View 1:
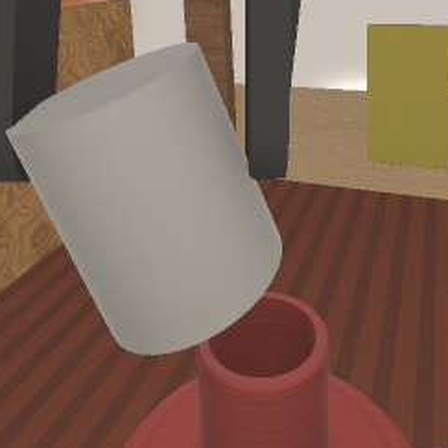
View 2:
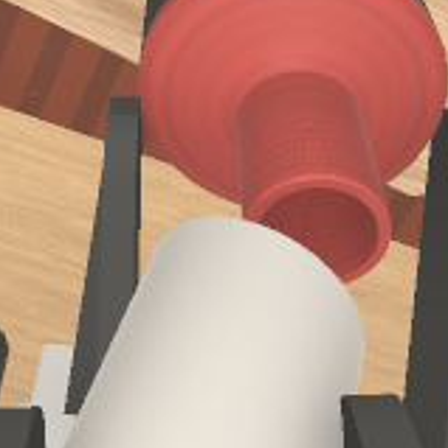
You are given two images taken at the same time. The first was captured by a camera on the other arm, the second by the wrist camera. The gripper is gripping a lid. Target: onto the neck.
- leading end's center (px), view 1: (197, 277)
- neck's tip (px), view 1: (262, 333)
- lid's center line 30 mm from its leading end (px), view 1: (107, 86)
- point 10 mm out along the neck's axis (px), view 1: (260, 270)
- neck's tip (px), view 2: (317, 235)
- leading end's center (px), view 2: (253, 303)
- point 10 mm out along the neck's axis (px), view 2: (330, 310)
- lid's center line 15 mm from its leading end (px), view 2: (212, 438)
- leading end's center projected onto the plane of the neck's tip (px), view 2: (248, 234)
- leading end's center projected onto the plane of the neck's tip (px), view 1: (200, 336)

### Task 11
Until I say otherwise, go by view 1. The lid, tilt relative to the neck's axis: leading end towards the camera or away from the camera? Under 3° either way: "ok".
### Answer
ok

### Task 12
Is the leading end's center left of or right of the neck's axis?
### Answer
left

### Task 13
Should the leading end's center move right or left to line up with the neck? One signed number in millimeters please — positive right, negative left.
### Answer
8.8

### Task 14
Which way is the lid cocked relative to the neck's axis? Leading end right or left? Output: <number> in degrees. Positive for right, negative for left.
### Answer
20.1
